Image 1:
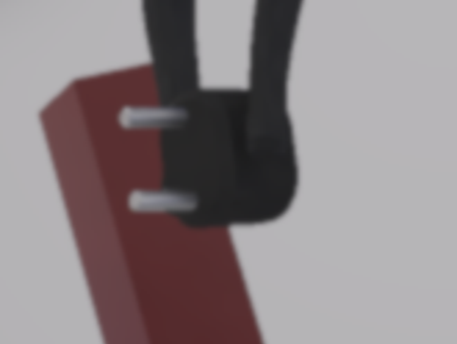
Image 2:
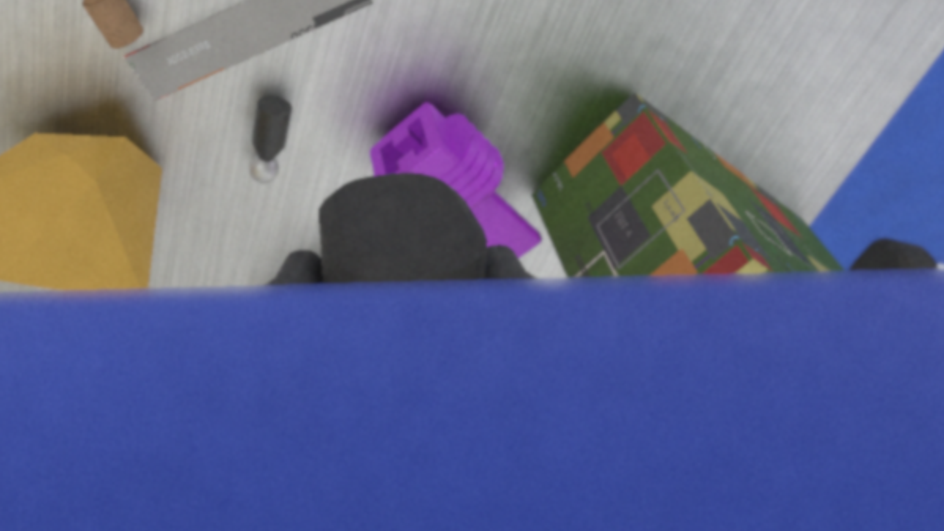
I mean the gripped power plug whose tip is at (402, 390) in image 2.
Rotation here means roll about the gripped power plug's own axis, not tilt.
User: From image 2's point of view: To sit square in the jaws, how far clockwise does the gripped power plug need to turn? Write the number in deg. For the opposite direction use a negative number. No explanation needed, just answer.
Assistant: 12.7
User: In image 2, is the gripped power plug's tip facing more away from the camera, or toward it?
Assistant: Away
